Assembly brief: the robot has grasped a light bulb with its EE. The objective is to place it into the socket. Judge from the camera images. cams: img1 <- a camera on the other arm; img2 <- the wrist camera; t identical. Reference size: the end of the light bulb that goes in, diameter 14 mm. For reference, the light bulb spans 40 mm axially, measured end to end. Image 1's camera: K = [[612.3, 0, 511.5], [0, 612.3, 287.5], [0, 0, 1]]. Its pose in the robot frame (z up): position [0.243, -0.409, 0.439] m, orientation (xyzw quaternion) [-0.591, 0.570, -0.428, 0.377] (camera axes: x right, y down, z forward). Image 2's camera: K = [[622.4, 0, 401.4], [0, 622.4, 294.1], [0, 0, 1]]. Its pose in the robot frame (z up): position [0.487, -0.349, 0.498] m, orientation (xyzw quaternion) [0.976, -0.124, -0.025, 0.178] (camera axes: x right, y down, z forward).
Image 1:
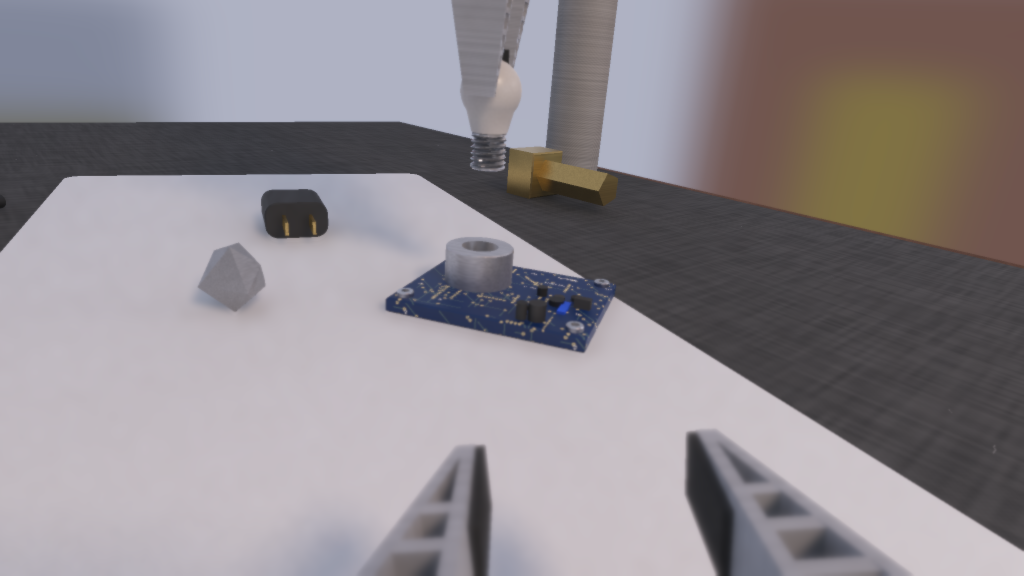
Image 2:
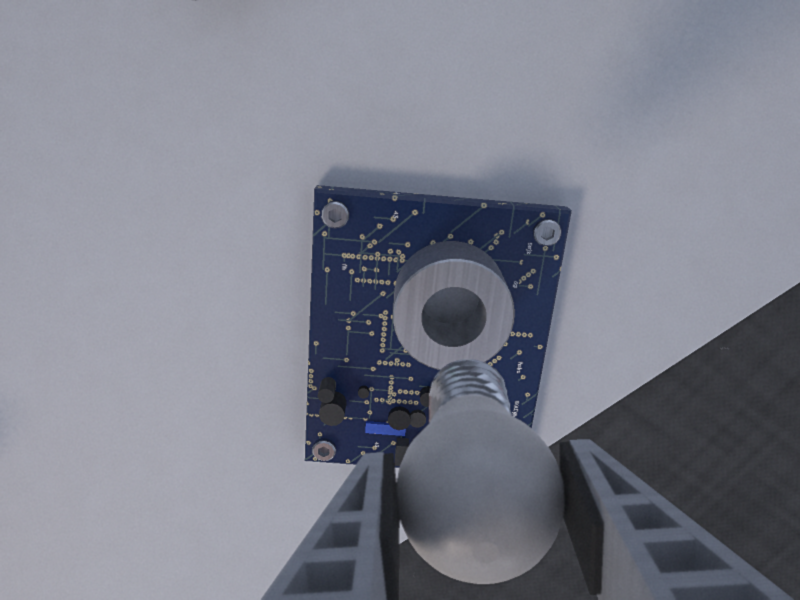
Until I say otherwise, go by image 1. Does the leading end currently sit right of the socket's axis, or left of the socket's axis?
Right
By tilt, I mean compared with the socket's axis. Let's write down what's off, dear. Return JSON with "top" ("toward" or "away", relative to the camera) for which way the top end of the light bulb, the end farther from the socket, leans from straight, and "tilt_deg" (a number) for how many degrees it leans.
{"top": "toward", "tilt_deg": 2}
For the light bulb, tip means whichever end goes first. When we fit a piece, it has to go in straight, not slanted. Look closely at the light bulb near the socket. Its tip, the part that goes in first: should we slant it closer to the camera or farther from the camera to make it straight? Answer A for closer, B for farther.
A
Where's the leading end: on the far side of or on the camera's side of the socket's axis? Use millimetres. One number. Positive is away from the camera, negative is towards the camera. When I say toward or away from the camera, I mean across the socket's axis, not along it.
-0.1
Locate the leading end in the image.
(487, 168)
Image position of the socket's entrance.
(480, 246)
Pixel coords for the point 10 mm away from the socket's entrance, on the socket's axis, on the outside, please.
(481, 222)
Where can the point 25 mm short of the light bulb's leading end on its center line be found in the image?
(490, 101)
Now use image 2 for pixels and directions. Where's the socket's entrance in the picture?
(453, 317)
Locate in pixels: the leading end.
(467, 391)
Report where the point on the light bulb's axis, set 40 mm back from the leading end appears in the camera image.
(485, 551)
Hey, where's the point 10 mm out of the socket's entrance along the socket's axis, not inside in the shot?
(457, 335)
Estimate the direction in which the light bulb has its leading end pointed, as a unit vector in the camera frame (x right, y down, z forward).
[0.04, -0.34, 0.94]
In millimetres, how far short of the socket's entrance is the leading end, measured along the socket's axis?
32.1 mm
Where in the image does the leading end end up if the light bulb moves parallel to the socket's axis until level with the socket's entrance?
(454, 321)
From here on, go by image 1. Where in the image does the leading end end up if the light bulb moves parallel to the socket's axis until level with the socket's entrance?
(482, 246)
